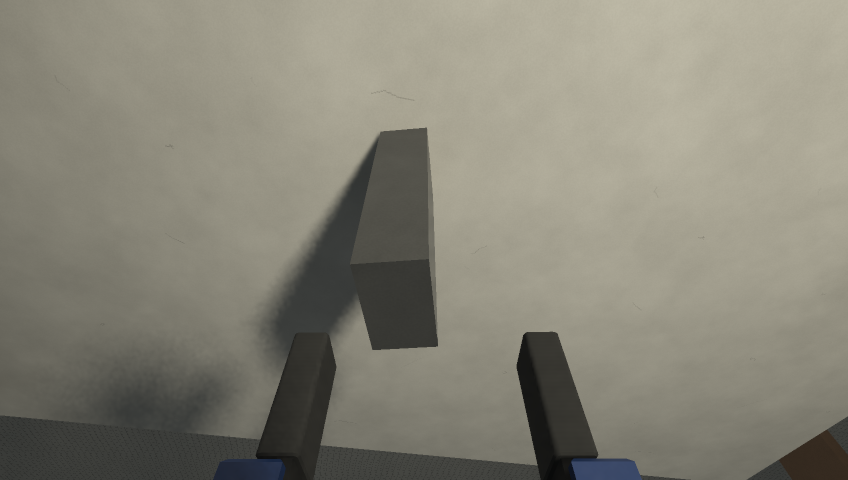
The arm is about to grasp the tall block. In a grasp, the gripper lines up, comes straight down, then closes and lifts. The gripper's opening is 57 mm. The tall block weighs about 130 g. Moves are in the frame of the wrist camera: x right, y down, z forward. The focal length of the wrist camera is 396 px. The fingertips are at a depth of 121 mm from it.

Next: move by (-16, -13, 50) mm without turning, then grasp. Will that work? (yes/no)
yes

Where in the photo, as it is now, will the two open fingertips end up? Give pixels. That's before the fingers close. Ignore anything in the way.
(323, 287) and (455, 287)

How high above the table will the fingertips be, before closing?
93 mm
